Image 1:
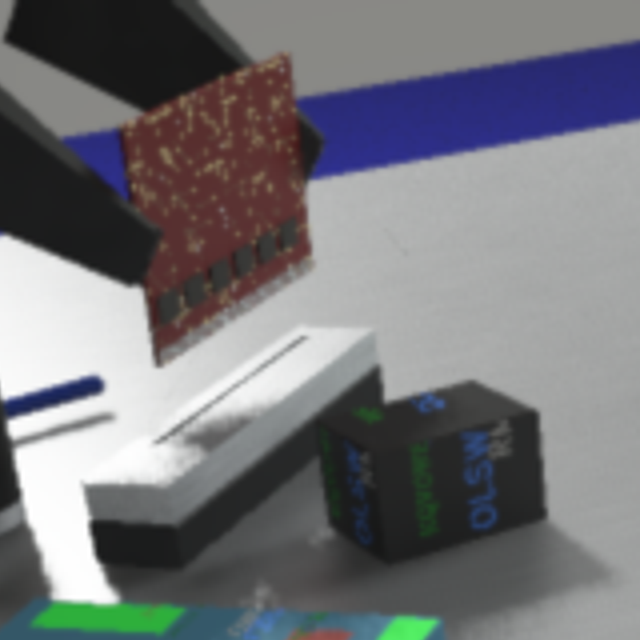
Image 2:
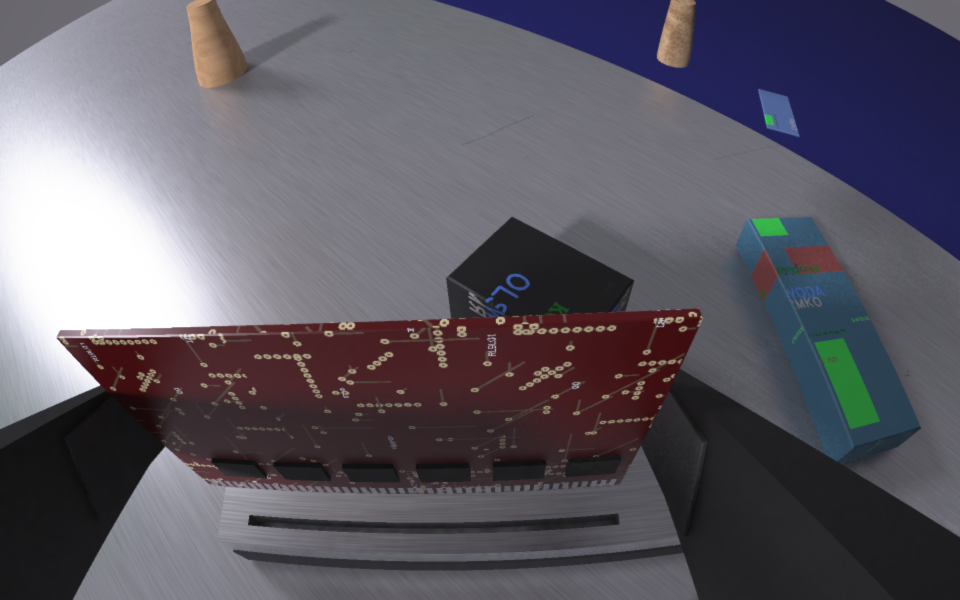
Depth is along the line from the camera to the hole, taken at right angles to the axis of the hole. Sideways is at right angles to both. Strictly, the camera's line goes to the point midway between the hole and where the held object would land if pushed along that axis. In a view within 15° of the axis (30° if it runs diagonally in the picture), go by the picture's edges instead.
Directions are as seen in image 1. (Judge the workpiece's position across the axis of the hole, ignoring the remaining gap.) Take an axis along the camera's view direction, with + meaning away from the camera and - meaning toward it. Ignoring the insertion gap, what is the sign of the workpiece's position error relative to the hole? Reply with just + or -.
+
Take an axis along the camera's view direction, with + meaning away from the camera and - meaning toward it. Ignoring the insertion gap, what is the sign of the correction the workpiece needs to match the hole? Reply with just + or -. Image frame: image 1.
-
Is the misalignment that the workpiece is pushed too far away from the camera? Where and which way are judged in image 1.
Yes
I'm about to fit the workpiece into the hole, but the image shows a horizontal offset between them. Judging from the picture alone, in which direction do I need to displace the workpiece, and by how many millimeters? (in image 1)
Left, 4.5 mm.
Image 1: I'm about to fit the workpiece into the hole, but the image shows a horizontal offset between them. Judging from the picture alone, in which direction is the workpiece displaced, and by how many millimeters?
Right, 4.5 mm.
